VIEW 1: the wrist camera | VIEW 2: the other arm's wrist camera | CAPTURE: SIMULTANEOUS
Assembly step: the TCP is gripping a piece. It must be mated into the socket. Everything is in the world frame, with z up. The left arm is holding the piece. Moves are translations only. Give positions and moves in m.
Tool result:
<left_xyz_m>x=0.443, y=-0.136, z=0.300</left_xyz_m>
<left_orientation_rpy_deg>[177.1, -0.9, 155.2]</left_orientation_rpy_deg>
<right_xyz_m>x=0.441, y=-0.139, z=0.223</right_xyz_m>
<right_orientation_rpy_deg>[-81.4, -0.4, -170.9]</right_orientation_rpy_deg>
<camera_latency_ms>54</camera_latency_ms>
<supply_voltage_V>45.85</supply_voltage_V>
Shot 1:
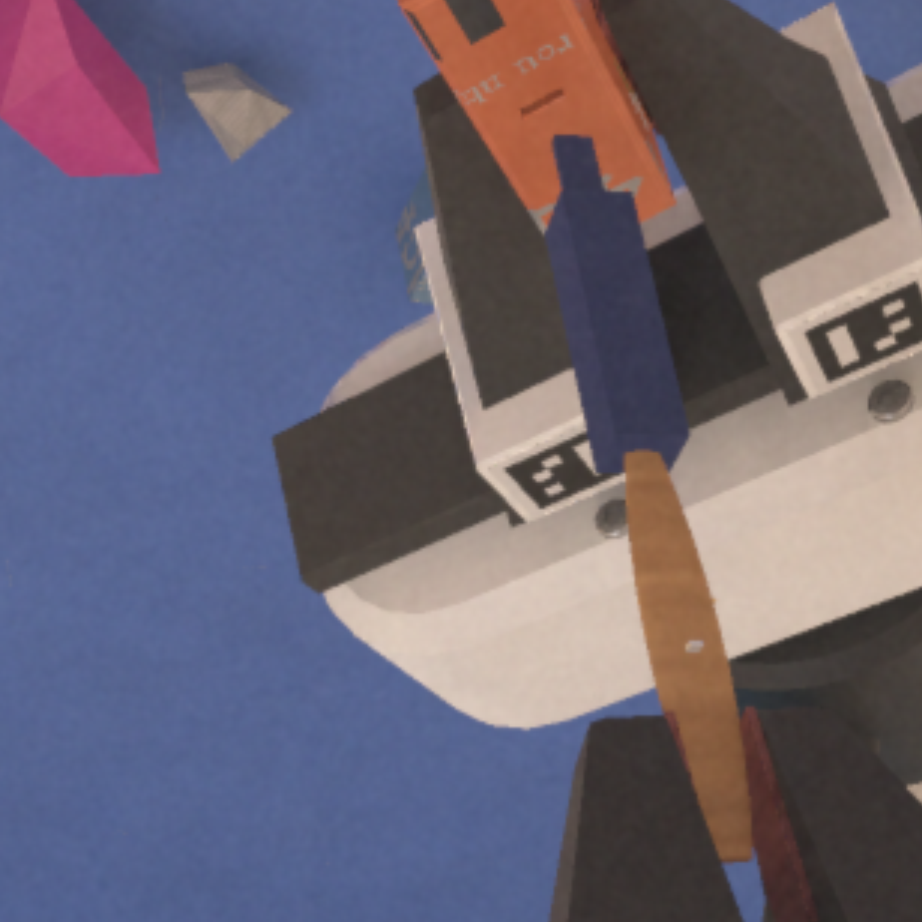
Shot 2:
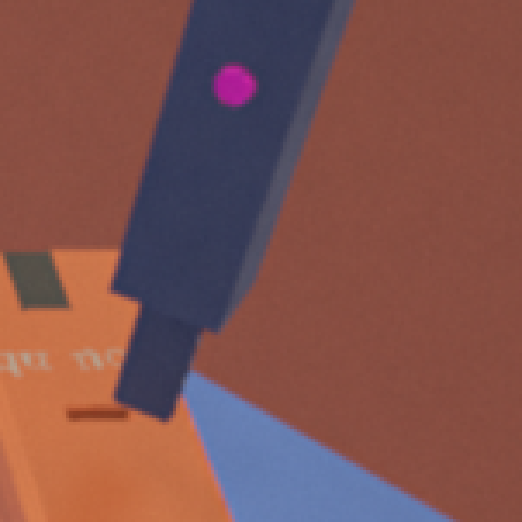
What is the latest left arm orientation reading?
[177.1, -0.9, 155.2]
